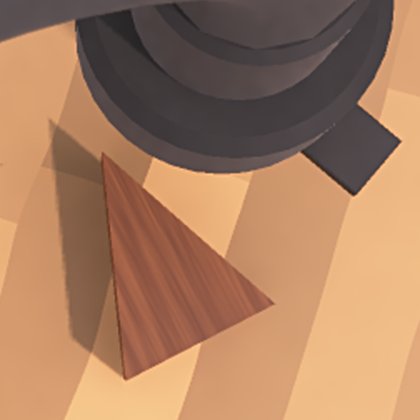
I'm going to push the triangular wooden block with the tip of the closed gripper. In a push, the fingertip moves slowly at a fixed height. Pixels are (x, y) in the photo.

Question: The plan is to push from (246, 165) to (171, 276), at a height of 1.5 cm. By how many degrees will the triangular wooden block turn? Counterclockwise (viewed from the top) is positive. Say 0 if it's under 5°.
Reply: 0
